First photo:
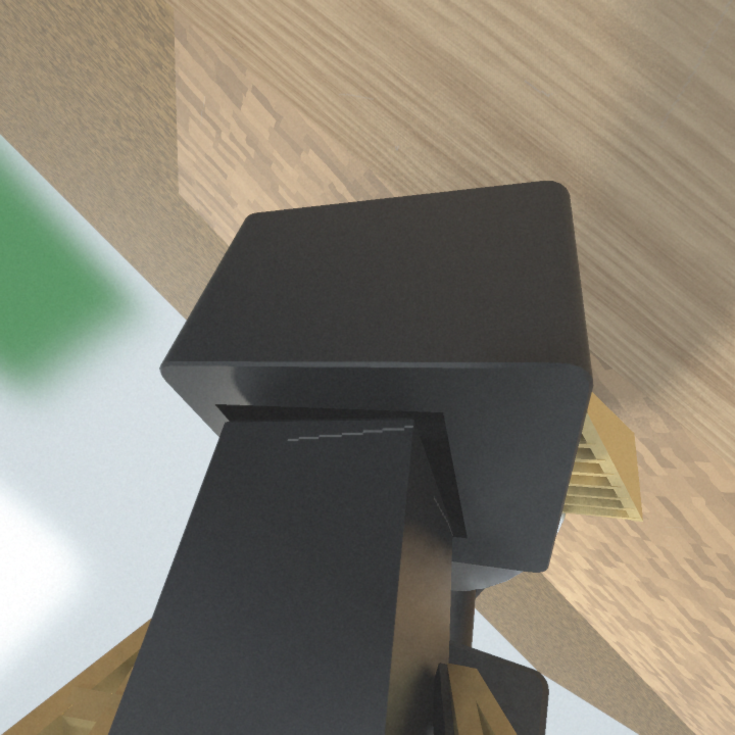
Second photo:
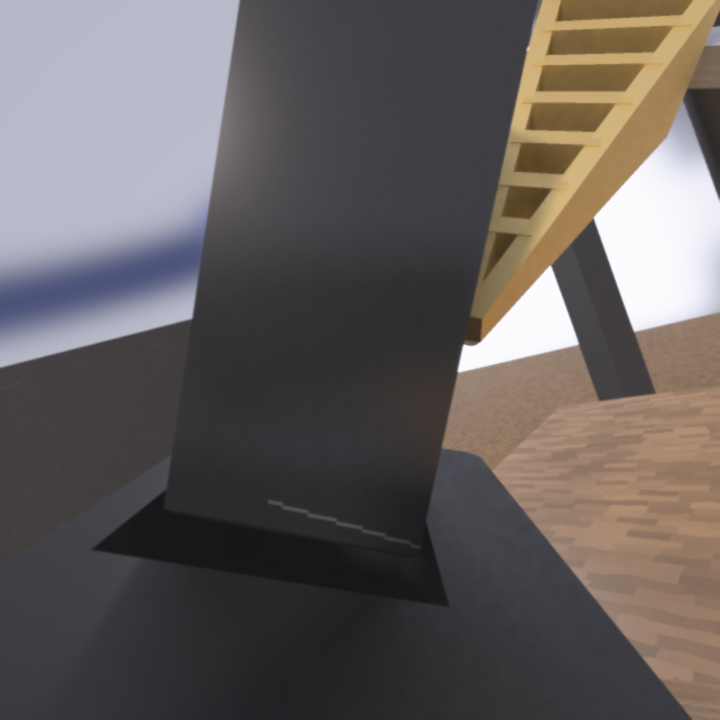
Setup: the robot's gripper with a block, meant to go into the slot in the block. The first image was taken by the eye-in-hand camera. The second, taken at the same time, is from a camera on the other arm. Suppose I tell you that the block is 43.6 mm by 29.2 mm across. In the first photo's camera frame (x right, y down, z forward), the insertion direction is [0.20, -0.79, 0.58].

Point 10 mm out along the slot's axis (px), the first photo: (349, 535)
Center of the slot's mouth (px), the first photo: (360, 481)
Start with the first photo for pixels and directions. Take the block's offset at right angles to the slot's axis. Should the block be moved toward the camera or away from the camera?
away from the camera
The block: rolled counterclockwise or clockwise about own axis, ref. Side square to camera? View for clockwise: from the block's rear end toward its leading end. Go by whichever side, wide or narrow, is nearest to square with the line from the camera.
Counterclockwise
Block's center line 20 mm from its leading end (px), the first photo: (336, 601)
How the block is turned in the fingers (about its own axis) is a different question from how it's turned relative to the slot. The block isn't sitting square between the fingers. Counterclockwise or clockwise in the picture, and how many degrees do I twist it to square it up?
Clockwise, 21°
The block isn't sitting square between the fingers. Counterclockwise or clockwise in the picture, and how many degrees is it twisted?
Counterclockwise, 21°
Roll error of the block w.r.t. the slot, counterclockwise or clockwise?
Counterclockwise
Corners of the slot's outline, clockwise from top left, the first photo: (214, 404), (443, 412), (467, 538), (315, 520)
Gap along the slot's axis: 1 mm
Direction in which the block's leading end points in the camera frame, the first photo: [0.15, -0.80, 0.59]
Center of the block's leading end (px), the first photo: (356, 479)
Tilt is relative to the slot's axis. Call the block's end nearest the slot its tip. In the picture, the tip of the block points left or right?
left
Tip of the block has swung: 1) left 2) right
1
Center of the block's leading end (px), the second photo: (311, 471)
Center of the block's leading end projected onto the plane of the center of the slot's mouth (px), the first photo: (357, 474)
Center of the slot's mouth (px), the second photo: (306, 485)
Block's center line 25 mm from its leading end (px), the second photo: (339, 318)
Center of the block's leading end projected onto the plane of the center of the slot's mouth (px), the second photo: (310, 478)
